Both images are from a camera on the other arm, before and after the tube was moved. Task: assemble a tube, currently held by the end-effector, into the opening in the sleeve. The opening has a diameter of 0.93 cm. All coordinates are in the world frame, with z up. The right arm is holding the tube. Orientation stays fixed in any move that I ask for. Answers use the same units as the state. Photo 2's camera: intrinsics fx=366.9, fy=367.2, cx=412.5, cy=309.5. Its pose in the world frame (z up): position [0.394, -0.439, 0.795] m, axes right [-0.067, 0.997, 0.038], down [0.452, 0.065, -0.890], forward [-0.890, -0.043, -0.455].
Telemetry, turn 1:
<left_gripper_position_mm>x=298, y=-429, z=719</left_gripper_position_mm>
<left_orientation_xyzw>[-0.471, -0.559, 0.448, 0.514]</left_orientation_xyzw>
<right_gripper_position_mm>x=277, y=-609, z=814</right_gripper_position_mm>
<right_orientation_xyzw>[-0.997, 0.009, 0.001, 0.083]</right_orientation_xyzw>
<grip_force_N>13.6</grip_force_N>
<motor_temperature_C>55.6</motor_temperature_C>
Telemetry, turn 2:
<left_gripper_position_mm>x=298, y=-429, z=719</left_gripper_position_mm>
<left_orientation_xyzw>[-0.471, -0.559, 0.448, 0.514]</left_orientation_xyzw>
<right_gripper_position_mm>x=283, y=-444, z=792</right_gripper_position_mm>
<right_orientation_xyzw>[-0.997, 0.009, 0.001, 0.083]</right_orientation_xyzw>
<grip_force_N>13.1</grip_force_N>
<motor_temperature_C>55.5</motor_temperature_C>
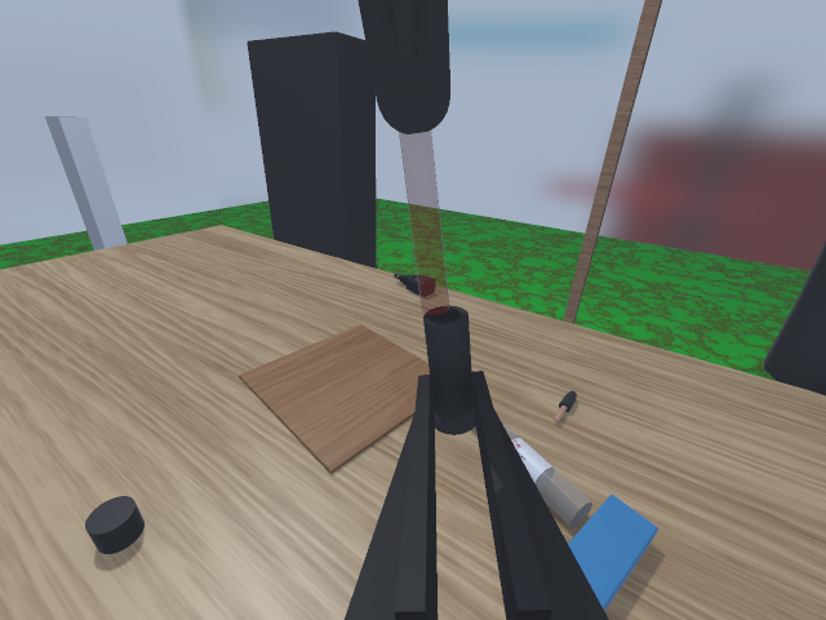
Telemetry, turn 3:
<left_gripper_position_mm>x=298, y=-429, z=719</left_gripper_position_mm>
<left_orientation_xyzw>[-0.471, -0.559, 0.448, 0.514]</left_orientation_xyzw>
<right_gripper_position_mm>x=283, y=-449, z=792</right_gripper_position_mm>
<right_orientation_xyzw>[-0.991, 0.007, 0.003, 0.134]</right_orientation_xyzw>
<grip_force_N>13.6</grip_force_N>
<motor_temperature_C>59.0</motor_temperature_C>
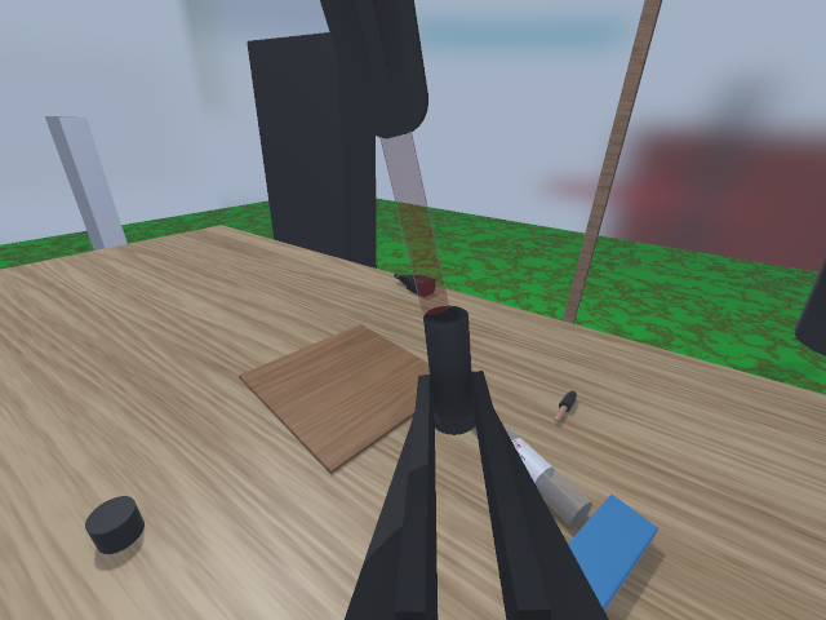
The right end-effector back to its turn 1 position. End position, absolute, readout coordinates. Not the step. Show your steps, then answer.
Now at x=283, y=-449, z=792
Move by x=-6, y=-160, z=22
x: 283 - 6 = 277
y: -449 - 160 = -609
z: 792 + 22 = 814
Answer: x=277, y=-609, z=814
